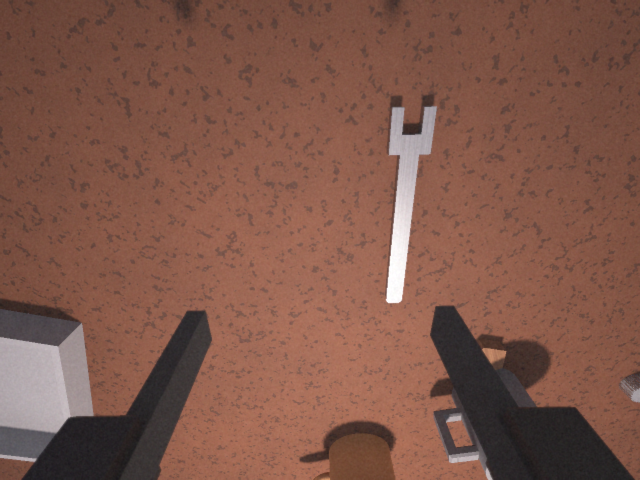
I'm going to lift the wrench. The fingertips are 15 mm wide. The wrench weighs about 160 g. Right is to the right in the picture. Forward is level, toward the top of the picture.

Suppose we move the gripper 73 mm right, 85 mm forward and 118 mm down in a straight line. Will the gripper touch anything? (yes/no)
no
